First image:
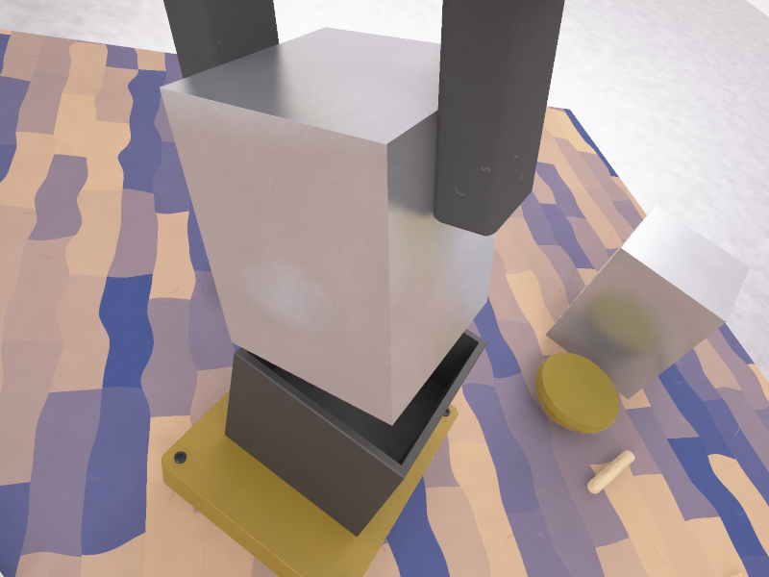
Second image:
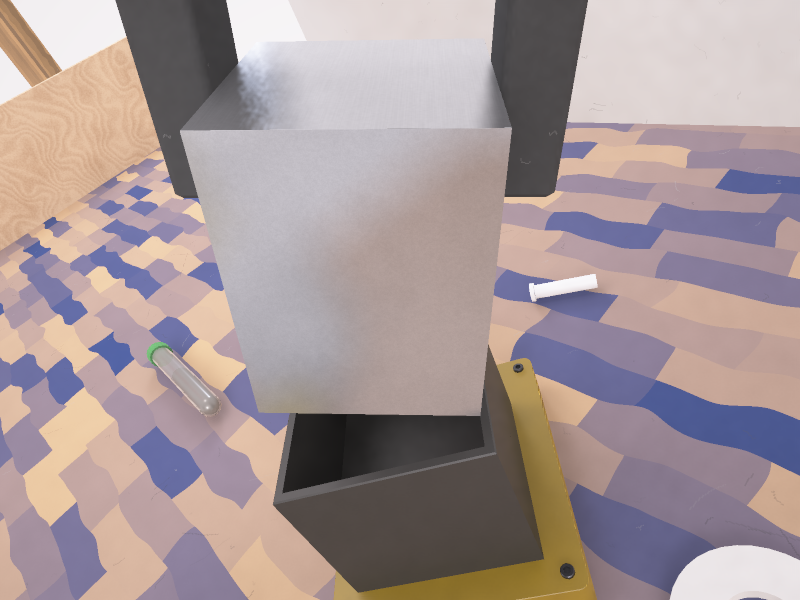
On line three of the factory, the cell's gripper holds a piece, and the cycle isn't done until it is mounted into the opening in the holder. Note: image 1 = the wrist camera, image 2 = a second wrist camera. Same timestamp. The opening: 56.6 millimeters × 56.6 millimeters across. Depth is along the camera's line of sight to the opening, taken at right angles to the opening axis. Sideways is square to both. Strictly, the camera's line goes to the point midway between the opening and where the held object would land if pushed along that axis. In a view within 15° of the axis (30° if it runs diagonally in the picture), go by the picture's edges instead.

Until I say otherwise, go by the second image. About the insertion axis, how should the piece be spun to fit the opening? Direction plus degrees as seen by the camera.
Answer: CCW 3°

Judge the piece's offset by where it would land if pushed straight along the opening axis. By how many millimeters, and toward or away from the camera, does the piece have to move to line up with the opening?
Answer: 3.0 mm toward the camera.
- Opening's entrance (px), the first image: (372, 346)
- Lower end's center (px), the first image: (363, 321)
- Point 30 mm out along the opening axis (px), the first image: (398, 289)
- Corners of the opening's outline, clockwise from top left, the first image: (246, 352), (349, 256), (479, 342), (401, 465)
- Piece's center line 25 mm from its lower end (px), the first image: (359, 253)
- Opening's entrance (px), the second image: (380, 389)
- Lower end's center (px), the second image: (376, 338)
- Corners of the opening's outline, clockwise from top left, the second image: (307, 348), (462, 302), (484, 446), (282, 493)
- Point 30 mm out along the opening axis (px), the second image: (338, 318)
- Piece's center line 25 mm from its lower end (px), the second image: (371, 267)
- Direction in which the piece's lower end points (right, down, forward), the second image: [0.02, 0.77, 0.63]
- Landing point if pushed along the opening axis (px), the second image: (395, 372)
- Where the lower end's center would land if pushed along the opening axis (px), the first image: (352, 348)

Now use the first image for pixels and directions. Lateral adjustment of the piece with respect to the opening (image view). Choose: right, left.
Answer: Right

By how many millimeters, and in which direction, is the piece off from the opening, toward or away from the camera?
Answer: 3.9 mm toward the camera
